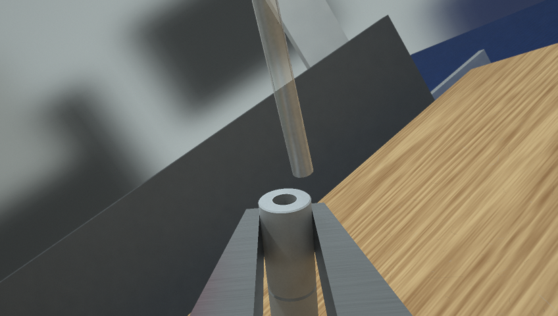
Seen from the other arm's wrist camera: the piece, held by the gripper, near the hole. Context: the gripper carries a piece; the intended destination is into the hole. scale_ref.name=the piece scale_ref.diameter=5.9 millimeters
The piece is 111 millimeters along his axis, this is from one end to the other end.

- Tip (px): (303, 172)
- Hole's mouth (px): (284, 199)
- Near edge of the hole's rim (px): (284, 205)
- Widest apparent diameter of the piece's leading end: 21 px
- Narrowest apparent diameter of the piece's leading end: 10 px
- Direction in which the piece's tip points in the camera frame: [0.22, 0.86, 0.45]
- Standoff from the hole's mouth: 11.6 mm
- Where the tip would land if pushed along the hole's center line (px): (305, 208)
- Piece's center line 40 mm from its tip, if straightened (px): (293, 24)
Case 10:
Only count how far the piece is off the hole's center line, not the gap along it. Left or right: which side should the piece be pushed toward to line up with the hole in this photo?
left
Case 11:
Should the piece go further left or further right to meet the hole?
left
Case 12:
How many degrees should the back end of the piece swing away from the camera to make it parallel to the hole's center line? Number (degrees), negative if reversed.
+7
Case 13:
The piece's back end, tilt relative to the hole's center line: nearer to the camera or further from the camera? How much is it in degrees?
Nearer, 7°
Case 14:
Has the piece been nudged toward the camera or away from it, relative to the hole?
Toward it
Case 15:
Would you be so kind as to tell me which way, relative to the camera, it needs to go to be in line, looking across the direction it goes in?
Away from the camera
